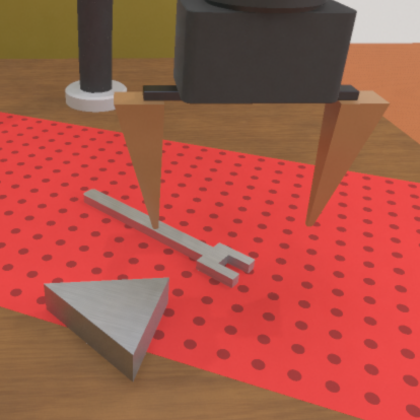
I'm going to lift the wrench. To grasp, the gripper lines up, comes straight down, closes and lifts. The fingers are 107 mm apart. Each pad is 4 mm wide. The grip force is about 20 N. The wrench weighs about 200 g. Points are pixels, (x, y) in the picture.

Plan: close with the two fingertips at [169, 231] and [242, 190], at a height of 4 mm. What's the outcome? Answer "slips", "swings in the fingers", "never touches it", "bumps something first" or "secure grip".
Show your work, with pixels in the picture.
Way in: a finger hits the wrench at [170, 228].
Answer: bumps something first
